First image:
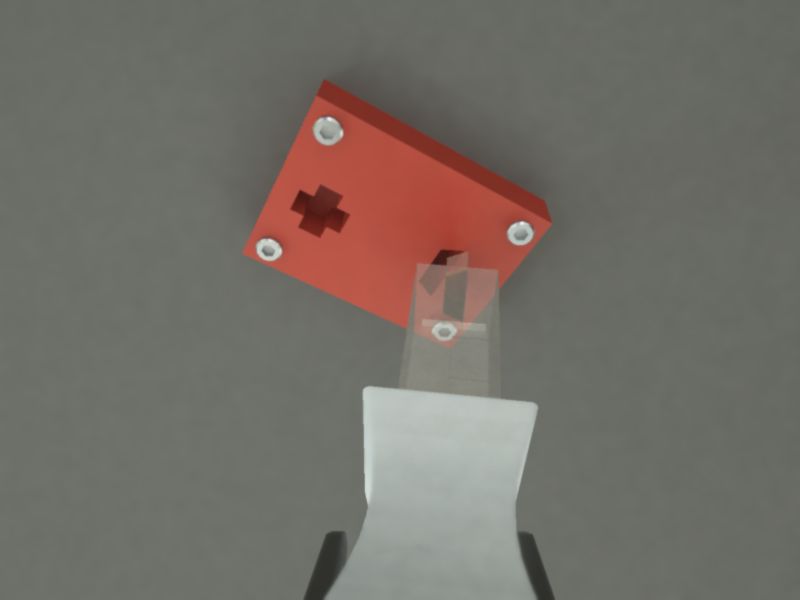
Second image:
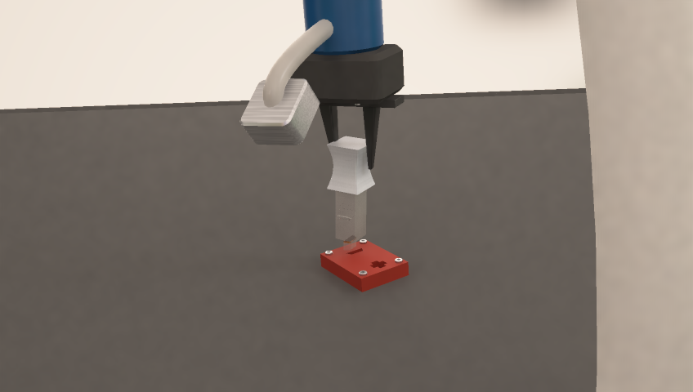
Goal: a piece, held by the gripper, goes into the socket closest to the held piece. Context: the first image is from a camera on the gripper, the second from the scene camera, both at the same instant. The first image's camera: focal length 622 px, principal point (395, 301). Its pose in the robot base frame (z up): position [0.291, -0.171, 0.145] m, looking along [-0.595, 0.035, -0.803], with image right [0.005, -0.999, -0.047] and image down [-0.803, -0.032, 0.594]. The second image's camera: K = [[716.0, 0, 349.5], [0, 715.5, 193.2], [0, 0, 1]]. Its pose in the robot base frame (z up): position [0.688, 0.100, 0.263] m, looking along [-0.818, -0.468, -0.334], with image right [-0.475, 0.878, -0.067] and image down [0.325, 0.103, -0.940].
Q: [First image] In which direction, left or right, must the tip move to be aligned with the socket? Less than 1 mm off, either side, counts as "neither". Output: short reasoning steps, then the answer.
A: Tip at (455, 275), socket at (438, 270)
Gap along the axis ≈ 3.4 mm
Pushed straight in, it lands at (455, 268)
Its miss has a component of 17.1 px right
Scale that way ≈ 3.92 px/mm
Offset = 17.1 / 3.92 = 4.4 mm
Answer: Left
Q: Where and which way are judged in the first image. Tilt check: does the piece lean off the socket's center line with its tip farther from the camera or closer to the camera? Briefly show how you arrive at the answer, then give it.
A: Tip at (455, 275)
50 mm back along its center line: (445, 431)
If it were straight, that would be at (464, 426)
The difference has a component of 5.1 px farther from the camera
At about 3.64 px/mm, that's 5.1 / 3.64 = 1.4 mm
Its back end leans asin(1.4 / 50) = 2° that way, so its tip points closer to the camera
Answer: Closer
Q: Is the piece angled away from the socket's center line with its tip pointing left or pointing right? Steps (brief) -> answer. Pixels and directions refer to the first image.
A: Tip at (455, 275)
50 mm back along its center line: (445, 431)
If it were straight, that would be at (464, 426)
The difference has a component of 19.1 px left
At about 5.35 px/mm, that's 19.1 / 5.35 = 3.6 mm
Its back end leans asin(3.6 / 50) = 4° that way, so its tip points right
Answer: Right
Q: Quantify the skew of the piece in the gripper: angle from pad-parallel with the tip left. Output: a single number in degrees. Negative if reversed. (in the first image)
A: -4
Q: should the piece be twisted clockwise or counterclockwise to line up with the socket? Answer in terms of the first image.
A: clockwise
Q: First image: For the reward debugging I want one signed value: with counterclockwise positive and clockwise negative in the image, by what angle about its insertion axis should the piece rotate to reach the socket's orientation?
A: -27°
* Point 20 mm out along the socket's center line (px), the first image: (439, 318)
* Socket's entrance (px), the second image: (355, 251)
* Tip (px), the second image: (350, 247)
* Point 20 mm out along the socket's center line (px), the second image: (354, 230)
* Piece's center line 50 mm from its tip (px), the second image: (351, 192)
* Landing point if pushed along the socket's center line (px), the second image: (350, 251)
